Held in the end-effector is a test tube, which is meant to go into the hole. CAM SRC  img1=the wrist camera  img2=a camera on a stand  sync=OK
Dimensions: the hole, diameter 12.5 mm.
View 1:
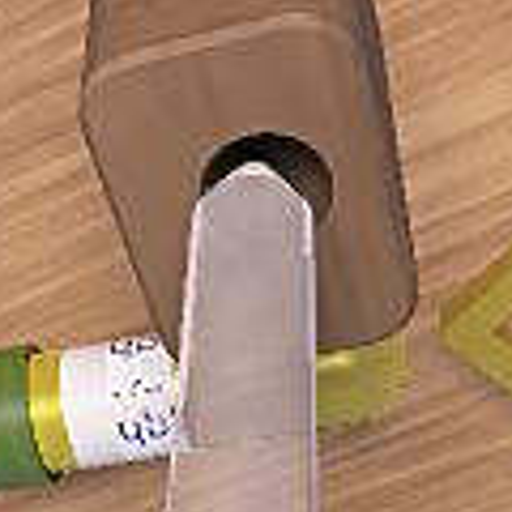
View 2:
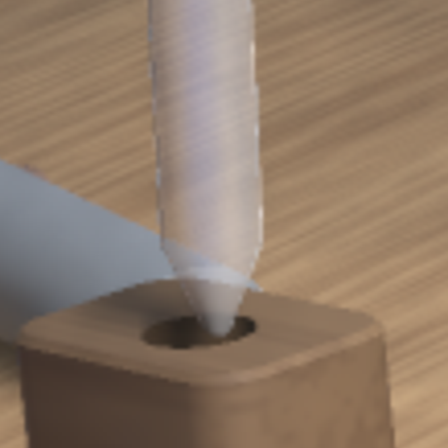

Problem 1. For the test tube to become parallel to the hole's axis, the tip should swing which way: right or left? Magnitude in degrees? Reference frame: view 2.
2.9° right
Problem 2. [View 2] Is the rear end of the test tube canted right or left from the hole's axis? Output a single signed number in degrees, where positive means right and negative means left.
2.9
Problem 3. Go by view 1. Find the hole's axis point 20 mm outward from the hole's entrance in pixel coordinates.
[271, 318]
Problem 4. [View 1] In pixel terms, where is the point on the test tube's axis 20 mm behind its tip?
[250, 292]
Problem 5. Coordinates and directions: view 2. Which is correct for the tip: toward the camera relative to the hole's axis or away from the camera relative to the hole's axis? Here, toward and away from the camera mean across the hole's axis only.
toward
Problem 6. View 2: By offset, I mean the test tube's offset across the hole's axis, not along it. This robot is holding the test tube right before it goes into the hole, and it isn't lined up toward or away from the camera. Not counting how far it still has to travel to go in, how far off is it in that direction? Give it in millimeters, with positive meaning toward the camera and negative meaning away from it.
+1 mm
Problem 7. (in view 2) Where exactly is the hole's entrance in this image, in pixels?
[199, 331]
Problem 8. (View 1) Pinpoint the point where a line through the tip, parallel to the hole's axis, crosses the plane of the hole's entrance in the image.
[254, 172]
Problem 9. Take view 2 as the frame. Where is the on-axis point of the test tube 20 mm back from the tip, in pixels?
[207, 147]
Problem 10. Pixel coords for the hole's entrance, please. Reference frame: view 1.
[266, 191]
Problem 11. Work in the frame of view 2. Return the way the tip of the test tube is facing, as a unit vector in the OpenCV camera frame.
[0.02, 0.93, 0.37]
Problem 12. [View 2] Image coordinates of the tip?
[216, 330]
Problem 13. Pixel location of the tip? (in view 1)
[255, 174]
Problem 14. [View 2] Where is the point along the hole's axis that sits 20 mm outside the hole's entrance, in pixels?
[179, 147]
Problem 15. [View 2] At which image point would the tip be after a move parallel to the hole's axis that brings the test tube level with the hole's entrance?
[216, 333]
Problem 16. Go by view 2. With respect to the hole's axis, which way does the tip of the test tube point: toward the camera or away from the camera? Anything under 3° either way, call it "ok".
ok
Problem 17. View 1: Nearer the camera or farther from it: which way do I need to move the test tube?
Farther from it.
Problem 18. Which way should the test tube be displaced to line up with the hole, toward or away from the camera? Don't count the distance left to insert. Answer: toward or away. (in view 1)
away
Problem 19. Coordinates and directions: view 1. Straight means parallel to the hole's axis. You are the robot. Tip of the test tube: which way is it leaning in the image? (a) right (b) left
a
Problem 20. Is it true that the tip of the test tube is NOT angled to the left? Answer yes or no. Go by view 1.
yes
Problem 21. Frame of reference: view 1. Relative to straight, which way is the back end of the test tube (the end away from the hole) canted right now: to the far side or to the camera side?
Camera side
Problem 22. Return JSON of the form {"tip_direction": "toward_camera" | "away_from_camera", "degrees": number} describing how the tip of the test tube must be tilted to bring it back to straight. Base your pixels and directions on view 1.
{"tip_direction": "toward_camera", "degrees": 2.4}
